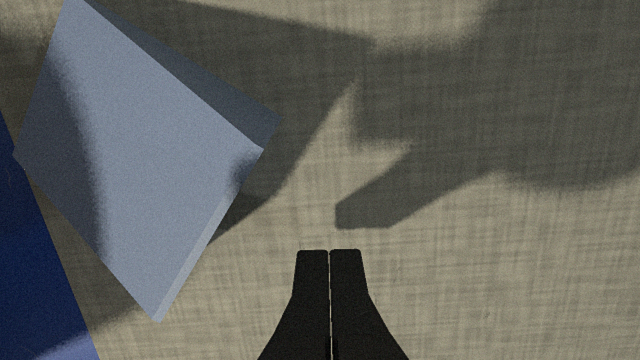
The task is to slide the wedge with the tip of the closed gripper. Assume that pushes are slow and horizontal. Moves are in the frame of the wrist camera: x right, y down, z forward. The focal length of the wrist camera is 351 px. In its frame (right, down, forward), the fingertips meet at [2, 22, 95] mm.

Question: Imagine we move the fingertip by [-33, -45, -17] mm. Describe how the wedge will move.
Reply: It slides, and turns counterclockwise by about 45° (seen from above).
